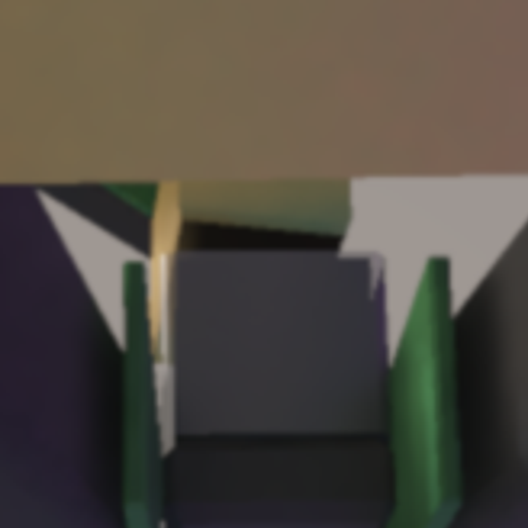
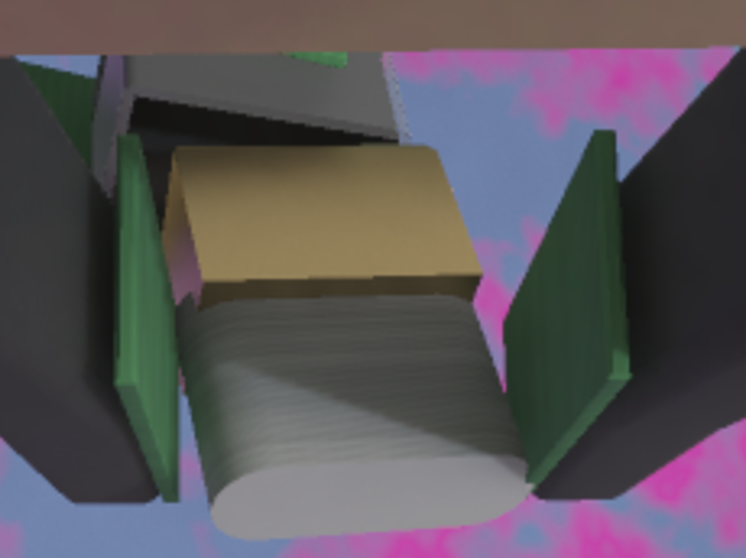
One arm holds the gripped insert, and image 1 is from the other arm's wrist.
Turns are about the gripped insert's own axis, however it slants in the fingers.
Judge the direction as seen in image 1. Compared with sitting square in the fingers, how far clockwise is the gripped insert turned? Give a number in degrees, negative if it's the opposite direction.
-10
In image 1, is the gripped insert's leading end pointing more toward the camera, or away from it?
toward
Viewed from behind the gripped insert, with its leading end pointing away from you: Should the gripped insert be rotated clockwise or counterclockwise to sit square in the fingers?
counterclockwise
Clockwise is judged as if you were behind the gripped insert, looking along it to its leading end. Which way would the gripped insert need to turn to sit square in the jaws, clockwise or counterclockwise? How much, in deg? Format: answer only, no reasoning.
counterclockwise, 10 degrees
